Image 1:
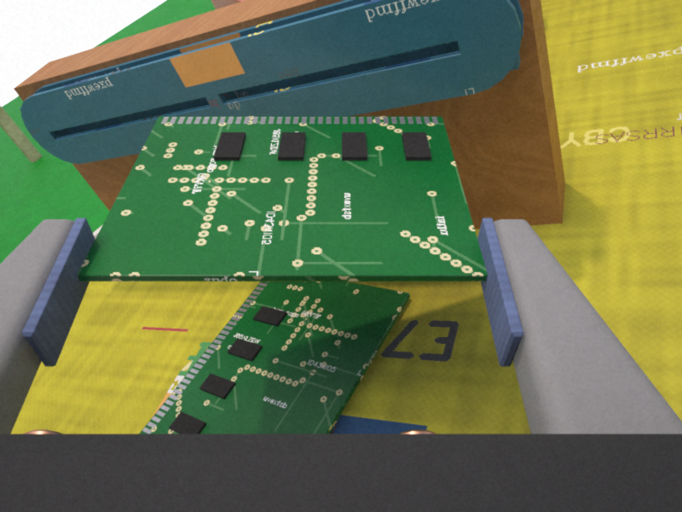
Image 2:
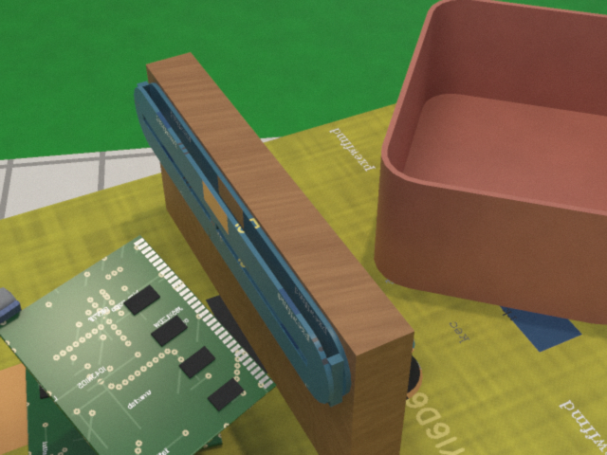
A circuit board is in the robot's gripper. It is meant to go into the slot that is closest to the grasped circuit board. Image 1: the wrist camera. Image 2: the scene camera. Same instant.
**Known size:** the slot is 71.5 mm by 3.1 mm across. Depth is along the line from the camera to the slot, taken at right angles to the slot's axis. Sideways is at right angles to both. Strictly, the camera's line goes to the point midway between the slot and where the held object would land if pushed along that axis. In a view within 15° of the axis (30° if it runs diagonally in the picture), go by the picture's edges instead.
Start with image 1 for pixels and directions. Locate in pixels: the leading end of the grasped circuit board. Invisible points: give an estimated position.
[300, 119]
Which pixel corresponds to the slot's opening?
[326, 76]
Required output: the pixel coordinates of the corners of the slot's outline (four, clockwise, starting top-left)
[218, 94], [457, 41], [459, 53], [223, 104]
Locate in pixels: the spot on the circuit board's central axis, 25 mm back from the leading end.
[294, 174]
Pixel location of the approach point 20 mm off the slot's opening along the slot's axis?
[301, 116]
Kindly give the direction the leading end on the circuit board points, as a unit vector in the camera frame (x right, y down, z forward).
[0.00, -0.66, 0.75]
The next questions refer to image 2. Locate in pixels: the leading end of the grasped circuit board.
[206, 308]
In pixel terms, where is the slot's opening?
[258, 289]
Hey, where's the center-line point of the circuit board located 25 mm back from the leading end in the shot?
[147, 351]
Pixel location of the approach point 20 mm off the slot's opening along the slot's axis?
[203, 310]
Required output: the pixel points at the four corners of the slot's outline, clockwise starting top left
[215, 223], [307, 360], [307, 366], [216, 229]
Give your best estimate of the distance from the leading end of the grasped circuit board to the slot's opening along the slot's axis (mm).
18.6
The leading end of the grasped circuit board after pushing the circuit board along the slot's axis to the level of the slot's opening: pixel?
[256, 289]
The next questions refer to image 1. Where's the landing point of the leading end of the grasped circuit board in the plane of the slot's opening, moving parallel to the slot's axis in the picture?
[324, 81]
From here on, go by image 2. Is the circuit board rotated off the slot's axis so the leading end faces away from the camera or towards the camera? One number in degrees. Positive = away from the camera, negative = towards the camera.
12
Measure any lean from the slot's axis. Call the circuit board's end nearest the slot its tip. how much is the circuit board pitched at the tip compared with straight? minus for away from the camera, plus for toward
-12°
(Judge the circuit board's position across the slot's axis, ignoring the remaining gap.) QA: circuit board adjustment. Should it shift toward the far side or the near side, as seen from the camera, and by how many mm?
Near side, 1.8 mm
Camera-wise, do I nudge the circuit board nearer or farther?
nearer
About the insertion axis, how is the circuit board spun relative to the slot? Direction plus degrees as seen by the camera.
CW 21°
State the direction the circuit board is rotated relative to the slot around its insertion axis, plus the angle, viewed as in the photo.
clockwise, 21°
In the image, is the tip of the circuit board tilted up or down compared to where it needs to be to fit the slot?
up
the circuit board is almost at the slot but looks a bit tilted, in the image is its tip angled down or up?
its tip is angled up.
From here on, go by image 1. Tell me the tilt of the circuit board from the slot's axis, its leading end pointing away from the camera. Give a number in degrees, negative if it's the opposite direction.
14
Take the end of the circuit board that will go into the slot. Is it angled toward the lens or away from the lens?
Away from the lens
